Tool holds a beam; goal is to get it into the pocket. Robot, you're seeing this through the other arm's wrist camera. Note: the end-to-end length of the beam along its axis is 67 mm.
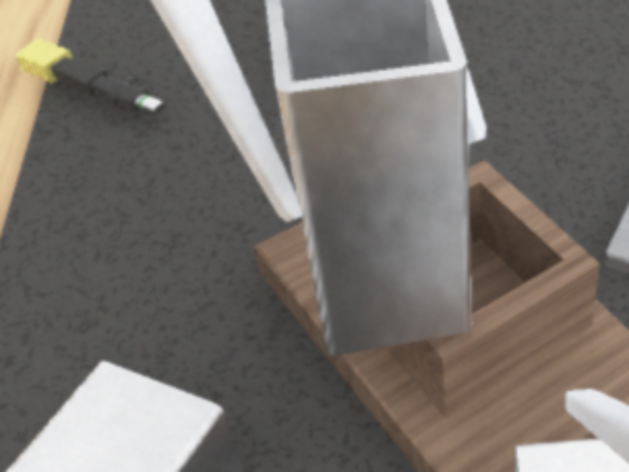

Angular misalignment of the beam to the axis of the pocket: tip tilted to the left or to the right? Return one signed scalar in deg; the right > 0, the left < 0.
0
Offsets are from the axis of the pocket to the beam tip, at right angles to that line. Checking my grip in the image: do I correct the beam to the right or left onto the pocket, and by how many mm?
Right, 16.7 mm
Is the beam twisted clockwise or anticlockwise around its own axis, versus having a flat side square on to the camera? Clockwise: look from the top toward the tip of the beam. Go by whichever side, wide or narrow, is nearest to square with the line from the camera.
anticlockwise
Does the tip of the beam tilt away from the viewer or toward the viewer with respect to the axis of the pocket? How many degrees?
0°
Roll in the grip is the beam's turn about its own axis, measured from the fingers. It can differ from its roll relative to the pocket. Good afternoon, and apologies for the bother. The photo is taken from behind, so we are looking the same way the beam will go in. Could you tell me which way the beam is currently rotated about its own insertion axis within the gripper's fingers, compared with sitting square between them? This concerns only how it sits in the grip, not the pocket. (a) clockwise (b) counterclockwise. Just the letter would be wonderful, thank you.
a
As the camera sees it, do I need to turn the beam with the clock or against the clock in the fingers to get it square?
against
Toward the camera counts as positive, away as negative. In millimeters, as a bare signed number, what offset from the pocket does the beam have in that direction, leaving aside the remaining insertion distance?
11.3
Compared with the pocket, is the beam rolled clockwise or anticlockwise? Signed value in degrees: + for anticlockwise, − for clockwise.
-25
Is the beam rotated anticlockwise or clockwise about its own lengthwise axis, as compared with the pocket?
clockwise
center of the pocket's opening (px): (465, 250)
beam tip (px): (391, 288)
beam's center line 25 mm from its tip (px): (381, 205)
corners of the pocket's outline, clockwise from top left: (368, 240), (480, 182), (564, 259), (449, 328)
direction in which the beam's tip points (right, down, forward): [-0.02, 0.71, 0.71]
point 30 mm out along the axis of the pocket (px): (462, 150)
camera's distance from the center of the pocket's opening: 22.6 cm
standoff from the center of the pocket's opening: 1.9 mm
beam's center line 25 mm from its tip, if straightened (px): (381, 205)
